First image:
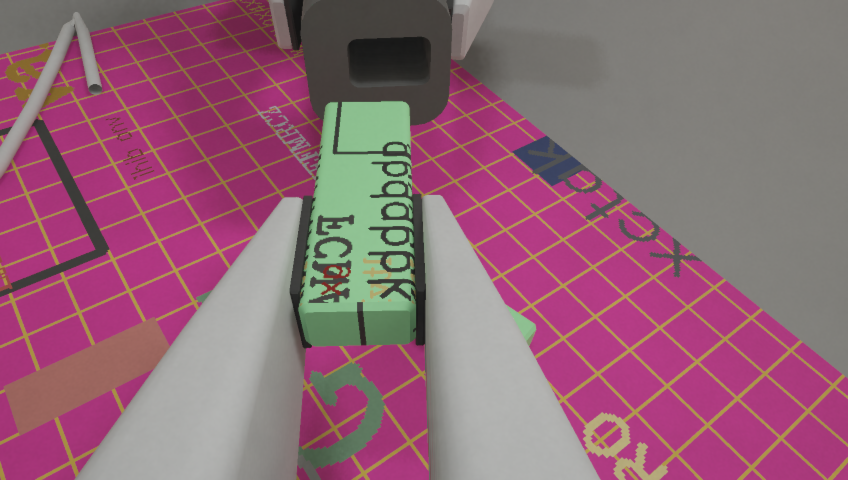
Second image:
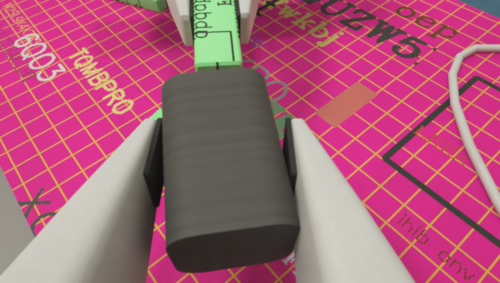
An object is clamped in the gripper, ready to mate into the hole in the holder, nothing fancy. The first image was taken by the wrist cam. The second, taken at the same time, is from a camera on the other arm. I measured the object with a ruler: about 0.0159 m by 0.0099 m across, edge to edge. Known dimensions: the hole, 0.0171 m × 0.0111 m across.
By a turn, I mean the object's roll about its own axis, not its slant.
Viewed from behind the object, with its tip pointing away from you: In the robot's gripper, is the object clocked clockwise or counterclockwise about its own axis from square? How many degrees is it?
0 deg

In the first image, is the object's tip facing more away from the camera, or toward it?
Away

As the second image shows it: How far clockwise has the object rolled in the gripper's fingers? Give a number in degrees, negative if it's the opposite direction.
0
